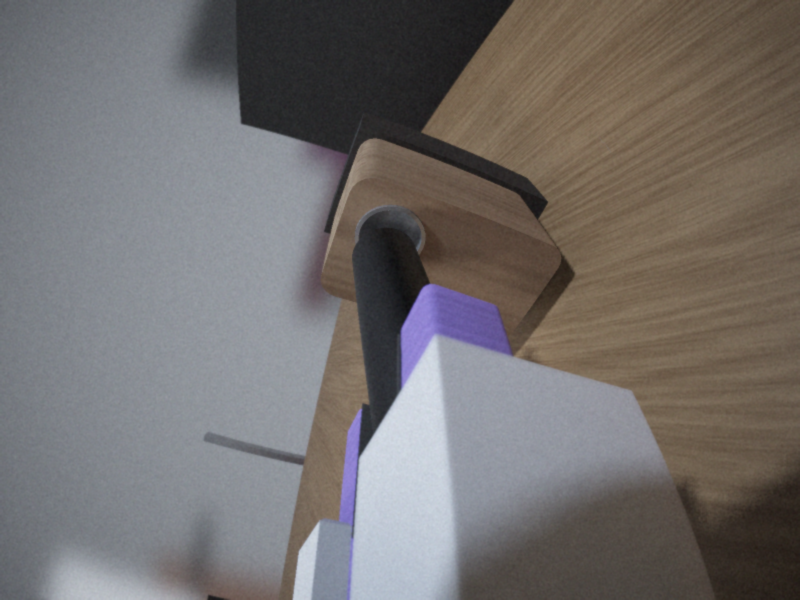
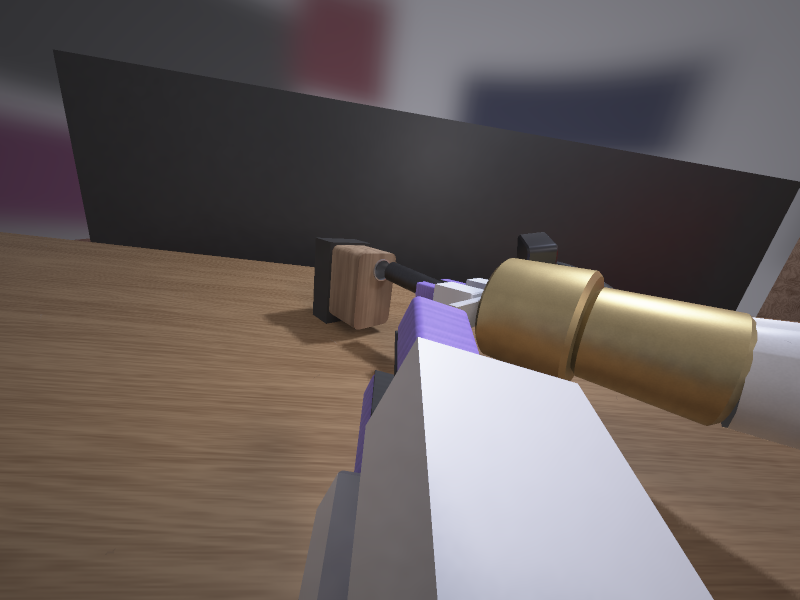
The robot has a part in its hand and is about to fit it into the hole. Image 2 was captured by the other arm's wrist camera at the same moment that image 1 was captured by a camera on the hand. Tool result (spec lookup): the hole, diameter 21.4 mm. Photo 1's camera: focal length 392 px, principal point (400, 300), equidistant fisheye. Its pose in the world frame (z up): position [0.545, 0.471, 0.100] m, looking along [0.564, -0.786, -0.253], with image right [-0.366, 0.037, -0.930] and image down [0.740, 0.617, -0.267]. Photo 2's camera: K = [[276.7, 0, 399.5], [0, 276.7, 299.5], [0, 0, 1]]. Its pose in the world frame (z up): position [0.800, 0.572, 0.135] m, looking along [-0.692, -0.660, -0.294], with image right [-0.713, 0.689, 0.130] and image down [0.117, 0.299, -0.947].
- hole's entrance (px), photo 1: (390, 238)
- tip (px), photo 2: (391, 271)

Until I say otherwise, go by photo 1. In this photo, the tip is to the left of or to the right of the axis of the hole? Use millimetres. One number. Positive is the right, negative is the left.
-1.9

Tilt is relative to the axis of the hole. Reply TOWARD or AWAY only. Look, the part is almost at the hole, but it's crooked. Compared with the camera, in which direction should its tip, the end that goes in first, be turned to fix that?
TOWARD

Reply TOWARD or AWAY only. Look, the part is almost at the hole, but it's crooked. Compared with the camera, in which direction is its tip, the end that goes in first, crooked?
AWAY
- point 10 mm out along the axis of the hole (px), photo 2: (389, 272)
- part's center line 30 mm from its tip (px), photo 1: (399, 316)
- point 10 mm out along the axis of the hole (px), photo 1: (390, 254)
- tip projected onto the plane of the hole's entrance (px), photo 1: (384, 236)
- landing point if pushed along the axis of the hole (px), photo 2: (383, 268)

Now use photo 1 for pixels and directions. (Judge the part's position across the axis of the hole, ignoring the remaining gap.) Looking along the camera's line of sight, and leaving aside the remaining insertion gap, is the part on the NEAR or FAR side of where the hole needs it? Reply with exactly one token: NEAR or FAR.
NEAR

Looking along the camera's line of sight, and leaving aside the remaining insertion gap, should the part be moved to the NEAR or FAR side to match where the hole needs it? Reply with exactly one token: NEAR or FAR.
FAR

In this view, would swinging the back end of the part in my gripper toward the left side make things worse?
No

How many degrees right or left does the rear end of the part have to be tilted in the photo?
6.8° left.
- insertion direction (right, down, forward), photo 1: [-0.04, -0.62, 0.79]
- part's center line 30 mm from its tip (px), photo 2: (413, 281)
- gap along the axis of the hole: 13.0 mm
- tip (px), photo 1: (384, 257)
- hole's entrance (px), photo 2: (382, 270)

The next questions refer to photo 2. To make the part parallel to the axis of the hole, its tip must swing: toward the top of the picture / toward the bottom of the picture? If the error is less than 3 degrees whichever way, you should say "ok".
down

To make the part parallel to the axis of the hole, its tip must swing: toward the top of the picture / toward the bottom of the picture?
down
